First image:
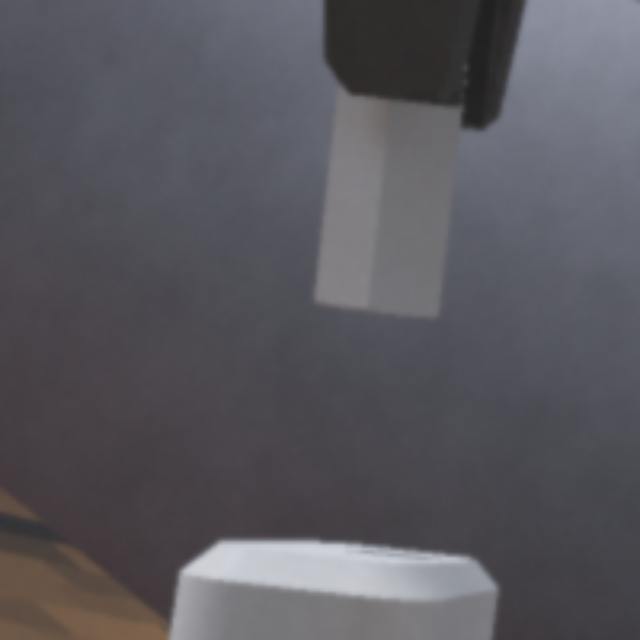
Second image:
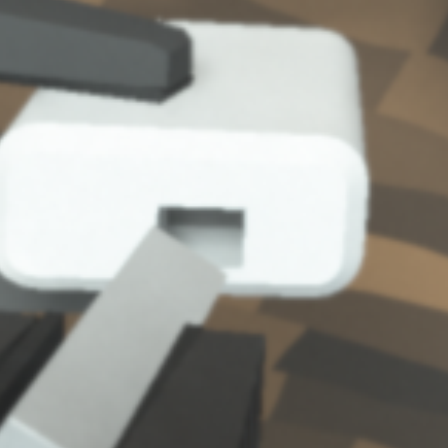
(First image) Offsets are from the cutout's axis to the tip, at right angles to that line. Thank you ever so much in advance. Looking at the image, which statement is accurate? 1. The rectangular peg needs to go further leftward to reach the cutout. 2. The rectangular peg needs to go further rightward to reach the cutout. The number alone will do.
2

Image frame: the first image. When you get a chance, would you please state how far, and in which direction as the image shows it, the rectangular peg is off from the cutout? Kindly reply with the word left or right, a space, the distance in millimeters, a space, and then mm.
left 4.1 mm

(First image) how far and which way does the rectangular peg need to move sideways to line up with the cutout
4.1 mm right

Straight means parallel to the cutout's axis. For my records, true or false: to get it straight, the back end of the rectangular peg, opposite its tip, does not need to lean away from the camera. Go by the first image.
False

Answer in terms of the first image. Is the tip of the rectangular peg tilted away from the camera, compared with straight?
Yes
